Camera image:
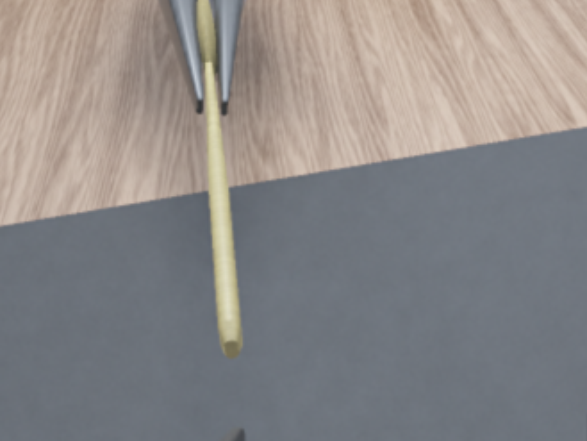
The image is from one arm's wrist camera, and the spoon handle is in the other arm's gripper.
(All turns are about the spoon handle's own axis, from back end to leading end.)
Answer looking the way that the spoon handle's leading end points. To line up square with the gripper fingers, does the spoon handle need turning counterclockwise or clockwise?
counterclockwise

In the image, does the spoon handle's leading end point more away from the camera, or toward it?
toward

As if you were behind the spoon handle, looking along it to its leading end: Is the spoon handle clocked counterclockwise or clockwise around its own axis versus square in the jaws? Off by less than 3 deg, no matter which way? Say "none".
clockwise
